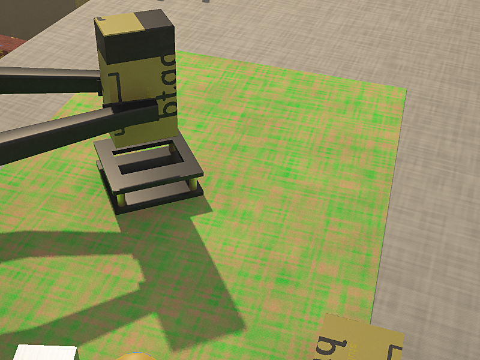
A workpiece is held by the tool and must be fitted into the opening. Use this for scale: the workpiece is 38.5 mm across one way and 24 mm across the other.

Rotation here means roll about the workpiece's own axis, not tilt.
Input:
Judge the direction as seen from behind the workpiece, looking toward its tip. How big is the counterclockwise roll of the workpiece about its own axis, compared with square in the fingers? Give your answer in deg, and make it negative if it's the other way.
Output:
6

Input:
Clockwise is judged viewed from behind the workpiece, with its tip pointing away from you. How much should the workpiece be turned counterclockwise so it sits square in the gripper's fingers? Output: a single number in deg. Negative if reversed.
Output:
-6
